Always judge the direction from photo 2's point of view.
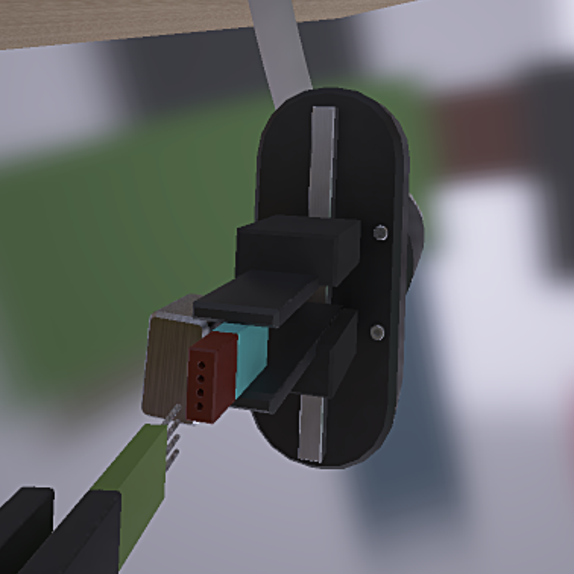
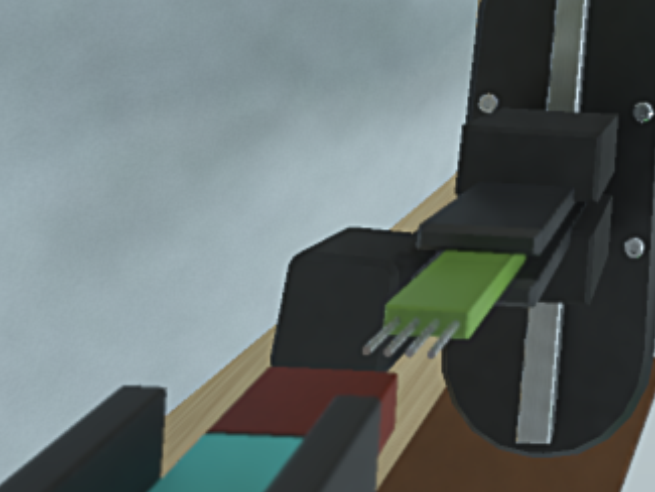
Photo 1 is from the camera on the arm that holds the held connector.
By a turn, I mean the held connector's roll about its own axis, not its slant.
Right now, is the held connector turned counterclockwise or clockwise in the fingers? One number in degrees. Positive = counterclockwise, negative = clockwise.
0
